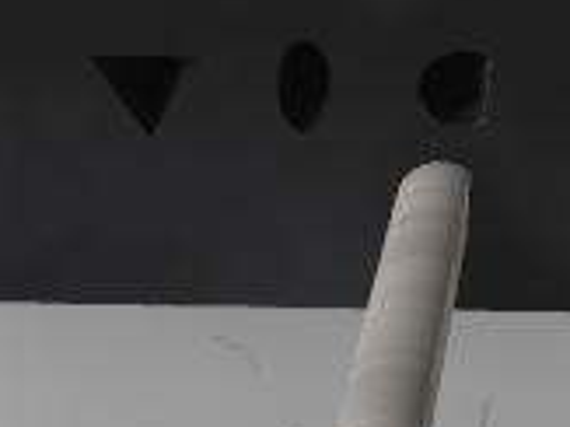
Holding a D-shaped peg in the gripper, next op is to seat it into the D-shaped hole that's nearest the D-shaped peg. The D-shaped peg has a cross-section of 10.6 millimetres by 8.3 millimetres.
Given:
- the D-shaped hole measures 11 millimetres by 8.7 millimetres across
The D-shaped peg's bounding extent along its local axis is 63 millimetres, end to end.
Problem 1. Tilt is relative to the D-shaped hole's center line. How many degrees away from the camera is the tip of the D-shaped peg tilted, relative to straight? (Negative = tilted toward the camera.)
3°
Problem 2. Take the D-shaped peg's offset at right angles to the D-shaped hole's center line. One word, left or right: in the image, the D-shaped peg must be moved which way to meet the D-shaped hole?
right
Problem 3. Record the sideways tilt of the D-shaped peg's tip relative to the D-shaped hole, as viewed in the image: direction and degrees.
Right, 9°
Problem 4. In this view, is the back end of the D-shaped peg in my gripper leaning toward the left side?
Yes
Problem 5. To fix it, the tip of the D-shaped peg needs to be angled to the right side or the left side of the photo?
It needs to be angled to the left side.
